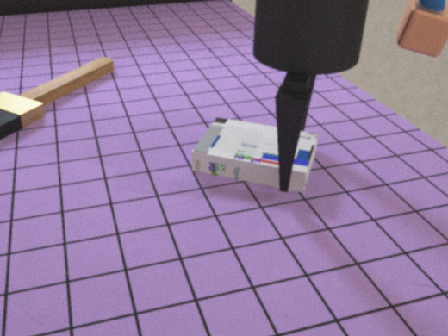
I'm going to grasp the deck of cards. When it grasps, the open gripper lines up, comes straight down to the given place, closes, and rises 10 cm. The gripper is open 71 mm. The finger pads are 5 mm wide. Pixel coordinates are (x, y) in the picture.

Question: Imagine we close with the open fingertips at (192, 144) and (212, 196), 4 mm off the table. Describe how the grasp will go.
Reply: It slips out as the fingers close.
